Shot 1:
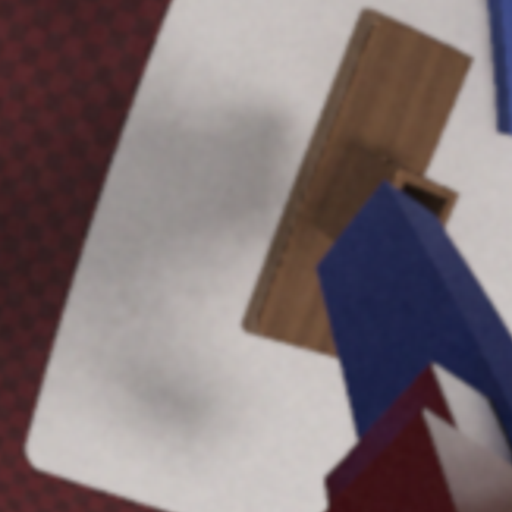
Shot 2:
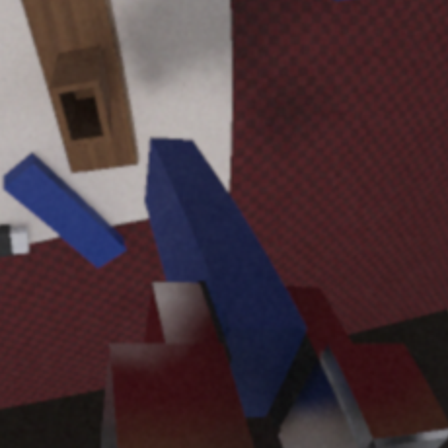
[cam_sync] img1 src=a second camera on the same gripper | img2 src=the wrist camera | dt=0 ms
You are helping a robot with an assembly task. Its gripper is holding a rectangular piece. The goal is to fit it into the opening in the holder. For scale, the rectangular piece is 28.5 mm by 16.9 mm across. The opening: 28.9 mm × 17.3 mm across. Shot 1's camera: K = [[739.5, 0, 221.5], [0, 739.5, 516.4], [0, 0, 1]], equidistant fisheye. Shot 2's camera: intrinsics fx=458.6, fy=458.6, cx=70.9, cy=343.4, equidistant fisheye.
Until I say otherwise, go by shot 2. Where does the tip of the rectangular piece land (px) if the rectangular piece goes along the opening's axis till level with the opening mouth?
(155, 104)
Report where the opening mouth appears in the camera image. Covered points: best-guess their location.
(81, 115)
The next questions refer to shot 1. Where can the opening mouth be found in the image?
(410, 228)
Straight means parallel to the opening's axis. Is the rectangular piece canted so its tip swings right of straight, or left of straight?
Right
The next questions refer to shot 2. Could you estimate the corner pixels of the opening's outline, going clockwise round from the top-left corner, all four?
(58, 94), (92, 88), (103, 136), (71, 141)
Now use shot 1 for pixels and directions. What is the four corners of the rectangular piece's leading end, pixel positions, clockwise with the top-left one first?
(384, 179), (437, 217), (367, 300), (315, 267)
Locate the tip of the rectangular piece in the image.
(376, 241)
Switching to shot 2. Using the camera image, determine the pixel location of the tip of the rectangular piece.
(167, 171)
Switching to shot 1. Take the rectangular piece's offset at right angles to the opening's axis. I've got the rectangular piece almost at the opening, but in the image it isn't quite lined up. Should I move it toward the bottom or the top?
bottom
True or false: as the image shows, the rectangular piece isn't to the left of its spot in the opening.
False
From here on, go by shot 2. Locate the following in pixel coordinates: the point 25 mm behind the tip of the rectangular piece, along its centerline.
(180, 198)
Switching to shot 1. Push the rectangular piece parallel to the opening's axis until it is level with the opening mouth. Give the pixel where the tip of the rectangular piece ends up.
(311, 192)
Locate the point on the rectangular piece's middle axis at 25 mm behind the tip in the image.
(396, 286)
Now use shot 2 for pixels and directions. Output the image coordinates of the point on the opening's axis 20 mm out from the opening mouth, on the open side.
(80, 134)
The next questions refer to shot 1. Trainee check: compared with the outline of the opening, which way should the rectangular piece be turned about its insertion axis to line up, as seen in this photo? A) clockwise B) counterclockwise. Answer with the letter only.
B
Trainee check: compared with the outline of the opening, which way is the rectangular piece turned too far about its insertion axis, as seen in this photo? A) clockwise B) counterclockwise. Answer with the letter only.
A
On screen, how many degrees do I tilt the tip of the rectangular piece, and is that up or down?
8°, down
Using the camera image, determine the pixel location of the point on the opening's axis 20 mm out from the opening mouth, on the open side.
(434, 244)
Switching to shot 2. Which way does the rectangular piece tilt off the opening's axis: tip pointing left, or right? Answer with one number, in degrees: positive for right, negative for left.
-4
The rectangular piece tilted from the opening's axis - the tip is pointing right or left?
Left
